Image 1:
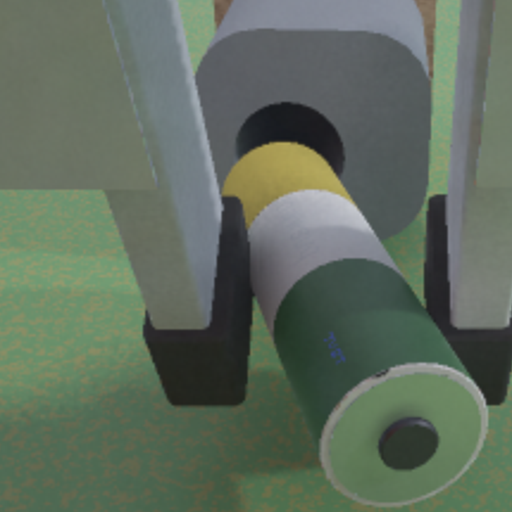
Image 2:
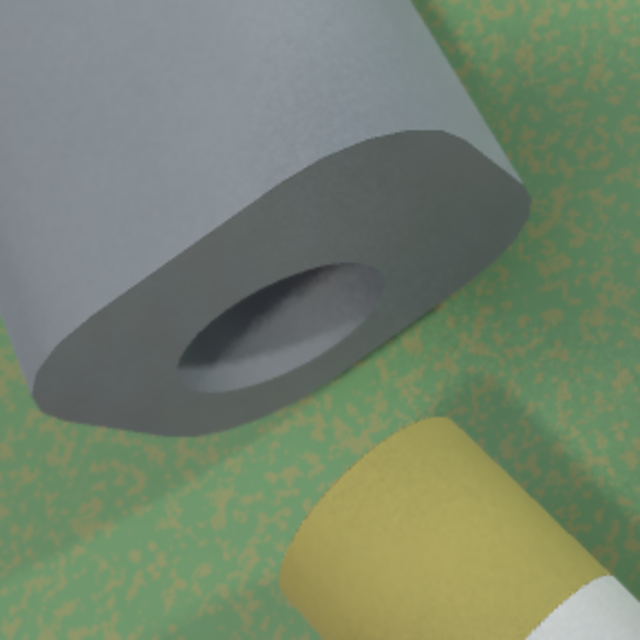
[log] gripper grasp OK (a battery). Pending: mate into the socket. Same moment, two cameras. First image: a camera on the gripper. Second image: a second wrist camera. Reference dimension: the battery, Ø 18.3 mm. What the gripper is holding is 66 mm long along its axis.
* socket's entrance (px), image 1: (289, 156)
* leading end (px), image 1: (279, 198)
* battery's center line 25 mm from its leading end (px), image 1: (317, 269)
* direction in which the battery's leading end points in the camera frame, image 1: [-0.28, -0.54, 0.79]
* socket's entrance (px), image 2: (284, 328)
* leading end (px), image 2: (369, 503)
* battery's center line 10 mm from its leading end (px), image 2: (451, 589)
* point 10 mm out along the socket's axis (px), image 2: (332, 426)
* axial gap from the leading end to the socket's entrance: 17 mm
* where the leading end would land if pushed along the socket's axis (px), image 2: (284, 329)
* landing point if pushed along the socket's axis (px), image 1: (288, 157)
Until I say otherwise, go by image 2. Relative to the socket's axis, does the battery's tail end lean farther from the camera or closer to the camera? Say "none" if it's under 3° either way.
closer
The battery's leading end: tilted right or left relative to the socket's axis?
left
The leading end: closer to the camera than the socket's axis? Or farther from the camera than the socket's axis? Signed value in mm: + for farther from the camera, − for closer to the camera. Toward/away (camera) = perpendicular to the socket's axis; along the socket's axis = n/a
0
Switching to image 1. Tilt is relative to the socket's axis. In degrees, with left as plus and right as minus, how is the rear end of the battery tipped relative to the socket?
-16°
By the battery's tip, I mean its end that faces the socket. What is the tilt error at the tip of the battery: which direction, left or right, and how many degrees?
Left, 16°
